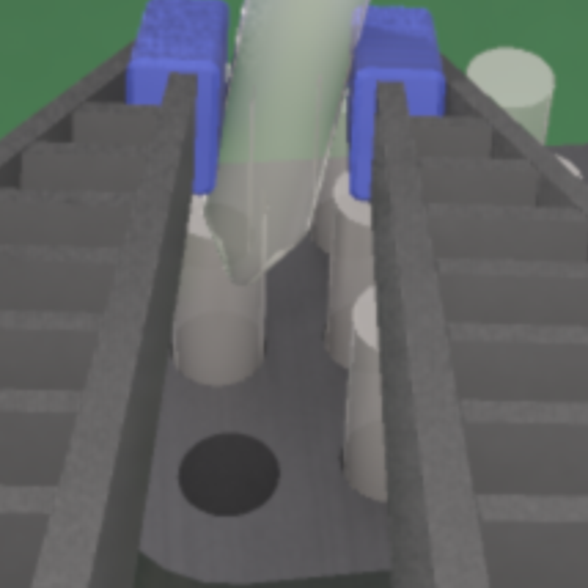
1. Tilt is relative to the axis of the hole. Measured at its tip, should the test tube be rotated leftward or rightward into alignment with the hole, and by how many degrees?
Rightward, 8.3°

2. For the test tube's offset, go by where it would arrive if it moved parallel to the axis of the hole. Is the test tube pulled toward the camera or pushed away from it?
pulled

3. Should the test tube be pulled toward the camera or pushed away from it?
pushed

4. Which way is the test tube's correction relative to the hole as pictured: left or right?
Left

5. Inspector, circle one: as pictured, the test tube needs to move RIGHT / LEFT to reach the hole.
Left

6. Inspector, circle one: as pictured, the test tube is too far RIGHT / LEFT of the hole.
Right
